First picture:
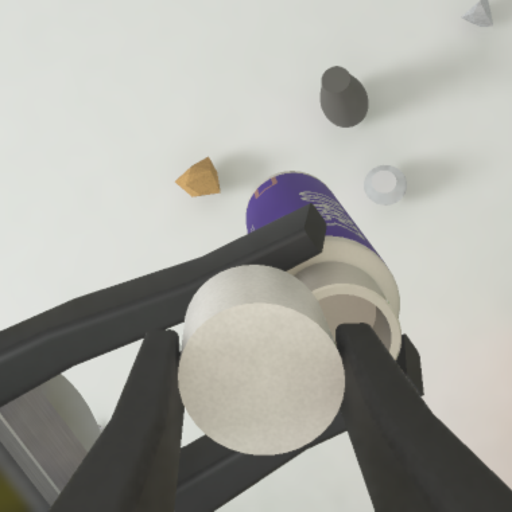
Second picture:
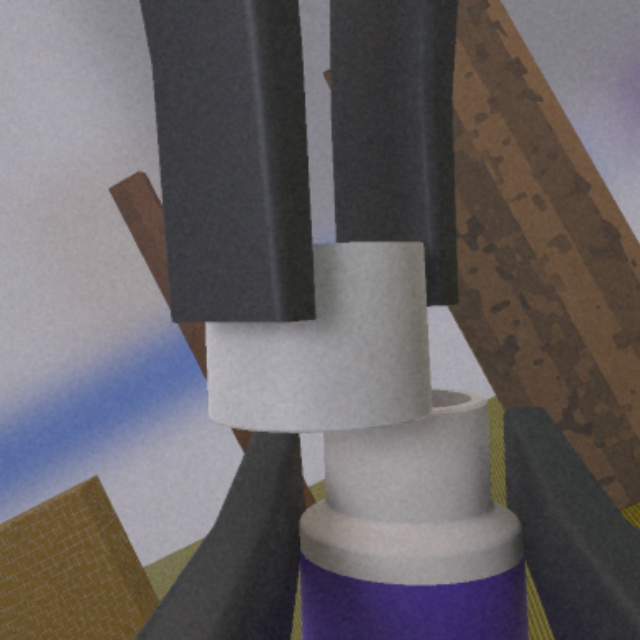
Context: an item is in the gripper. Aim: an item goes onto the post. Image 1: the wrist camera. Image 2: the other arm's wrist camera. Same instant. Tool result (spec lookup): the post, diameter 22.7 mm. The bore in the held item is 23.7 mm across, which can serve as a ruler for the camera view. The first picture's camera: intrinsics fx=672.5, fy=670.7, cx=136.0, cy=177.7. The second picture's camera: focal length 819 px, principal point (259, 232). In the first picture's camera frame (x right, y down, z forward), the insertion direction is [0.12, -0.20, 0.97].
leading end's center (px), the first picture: (254, 331)
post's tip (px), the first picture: (342, 338)
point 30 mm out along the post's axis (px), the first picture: (377, 422)
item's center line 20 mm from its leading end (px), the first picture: (259, 378)
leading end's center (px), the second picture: (319, 412)
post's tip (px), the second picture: (403, 398)
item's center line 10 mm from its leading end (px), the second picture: (316, 332)
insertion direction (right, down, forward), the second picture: [0.03, 1.00, -0.05]
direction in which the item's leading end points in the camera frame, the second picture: [0.04, 1.00, -0.06]
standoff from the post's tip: 0 mm
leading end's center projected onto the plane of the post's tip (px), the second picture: (319, 415)
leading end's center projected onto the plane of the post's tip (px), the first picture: (253, 330)
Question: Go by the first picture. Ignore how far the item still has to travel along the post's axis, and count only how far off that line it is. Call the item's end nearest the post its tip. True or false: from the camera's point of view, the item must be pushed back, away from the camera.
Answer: True
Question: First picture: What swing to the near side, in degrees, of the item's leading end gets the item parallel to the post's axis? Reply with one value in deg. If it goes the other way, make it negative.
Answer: 1
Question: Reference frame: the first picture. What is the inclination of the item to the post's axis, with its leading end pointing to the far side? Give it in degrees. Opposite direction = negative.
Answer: 1
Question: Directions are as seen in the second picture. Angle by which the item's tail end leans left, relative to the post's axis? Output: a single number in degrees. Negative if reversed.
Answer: 1
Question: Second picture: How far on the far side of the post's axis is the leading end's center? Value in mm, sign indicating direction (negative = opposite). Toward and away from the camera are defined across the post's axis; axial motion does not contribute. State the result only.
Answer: -13
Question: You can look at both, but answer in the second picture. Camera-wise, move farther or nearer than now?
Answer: Farther
